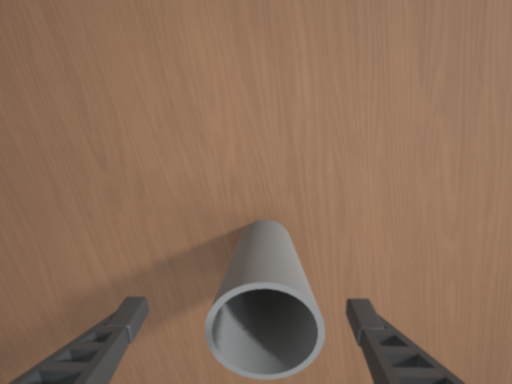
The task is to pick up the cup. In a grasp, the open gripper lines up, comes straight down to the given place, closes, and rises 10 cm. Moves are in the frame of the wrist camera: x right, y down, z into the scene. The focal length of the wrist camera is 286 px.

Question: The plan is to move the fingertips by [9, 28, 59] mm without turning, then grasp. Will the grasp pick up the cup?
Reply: Yes.

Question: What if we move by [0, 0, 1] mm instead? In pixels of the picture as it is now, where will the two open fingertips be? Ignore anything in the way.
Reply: [149, 303] and [345, 305]

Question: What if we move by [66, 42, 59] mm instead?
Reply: [293, 334] and [425, 336]

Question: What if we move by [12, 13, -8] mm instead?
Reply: [172, 346] and [385, 349]

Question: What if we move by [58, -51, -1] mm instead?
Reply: [293, 177] and [495, 176]

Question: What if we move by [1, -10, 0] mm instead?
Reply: [151, 280] and [348, 281]

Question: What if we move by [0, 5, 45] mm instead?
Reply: [178, 281] and [320, 282]

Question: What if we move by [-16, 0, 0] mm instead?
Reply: [108, 304] and [304, 306]

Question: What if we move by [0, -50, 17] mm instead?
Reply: [162, 181] and [334, 180]
